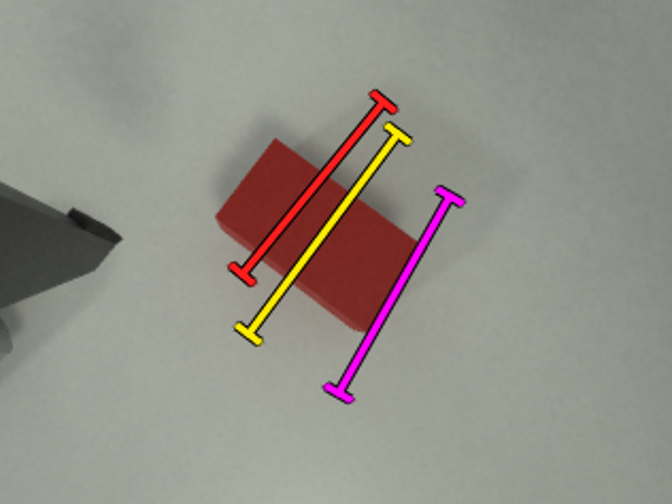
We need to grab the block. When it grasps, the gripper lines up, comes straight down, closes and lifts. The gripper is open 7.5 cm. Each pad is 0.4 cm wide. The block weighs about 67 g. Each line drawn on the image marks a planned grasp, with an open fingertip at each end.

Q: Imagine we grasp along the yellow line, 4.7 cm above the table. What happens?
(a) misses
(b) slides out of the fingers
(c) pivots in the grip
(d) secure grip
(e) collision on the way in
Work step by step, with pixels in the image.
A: Open fingertips: [248, 334] and [397, 133]
Way in: clear.
Between the pads: nothing. They close 0.5 cm short of it.
Answer: a
